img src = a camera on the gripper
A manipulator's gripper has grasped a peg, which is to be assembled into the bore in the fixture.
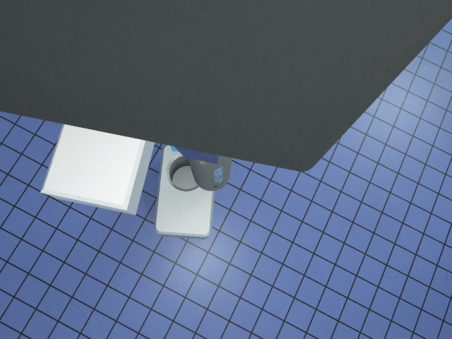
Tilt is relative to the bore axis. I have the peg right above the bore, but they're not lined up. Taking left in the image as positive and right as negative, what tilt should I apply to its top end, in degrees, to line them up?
-3.2°
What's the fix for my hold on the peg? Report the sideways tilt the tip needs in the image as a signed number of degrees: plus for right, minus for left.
-3.2°
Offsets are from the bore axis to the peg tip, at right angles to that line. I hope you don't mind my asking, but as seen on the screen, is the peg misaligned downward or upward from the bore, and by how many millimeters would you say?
Downward, 5 mm
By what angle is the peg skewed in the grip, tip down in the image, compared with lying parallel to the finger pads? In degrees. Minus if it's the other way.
0.1
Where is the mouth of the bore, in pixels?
[186, 171]
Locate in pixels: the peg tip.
[211, 173]
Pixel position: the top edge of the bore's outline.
[186, 154]
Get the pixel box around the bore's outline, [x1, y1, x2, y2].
[168, 154, 203, 188]
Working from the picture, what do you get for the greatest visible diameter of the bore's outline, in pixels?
35 px
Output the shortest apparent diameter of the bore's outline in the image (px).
34 px
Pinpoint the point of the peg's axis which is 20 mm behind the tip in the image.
[210, 166]
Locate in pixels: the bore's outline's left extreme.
[168, 171]
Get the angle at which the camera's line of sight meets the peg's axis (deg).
13.3°
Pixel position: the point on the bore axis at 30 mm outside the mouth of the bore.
[184, 162]
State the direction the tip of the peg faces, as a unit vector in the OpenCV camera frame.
[-0.01, 0.24, 0.97]
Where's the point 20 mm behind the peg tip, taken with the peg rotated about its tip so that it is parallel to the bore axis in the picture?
[212, 166]
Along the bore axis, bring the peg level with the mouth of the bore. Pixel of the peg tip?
[210, 178]
